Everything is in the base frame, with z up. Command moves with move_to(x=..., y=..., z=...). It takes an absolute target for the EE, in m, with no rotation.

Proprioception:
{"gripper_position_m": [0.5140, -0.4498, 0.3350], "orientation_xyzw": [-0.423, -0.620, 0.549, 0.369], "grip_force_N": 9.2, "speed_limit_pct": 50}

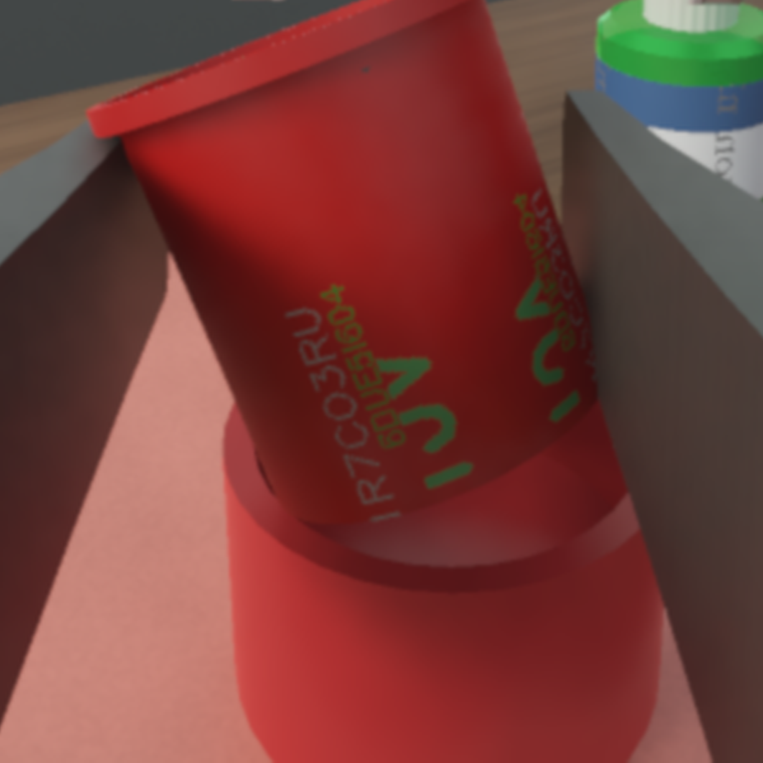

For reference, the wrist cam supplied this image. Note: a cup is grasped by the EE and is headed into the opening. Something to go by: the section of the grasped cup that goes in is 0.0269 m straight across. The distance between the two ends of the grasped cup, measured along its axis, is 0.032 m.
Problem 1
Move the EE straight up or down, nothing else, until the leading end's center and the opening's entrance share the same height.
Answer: move_to(x=0.5140, y=-0.4498, z=0.3292)

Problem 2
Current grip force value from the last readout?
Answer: 9.2 N

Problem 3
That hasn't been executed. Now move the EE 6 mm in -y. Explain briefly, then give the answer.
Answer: Now at [0.5140, -0.4498, 0.3350]
Move by [0.0000, -0.0060, 0.0000]
x: 0.5140 + 0.0000 = 0.5140
y: -0.4498 - 0.0060 = -0.4558
z: 0.3350 + 0.0000 = 0.3350
Answer: move_to(x=0.5140, y=-0.4558, z=0.3350)
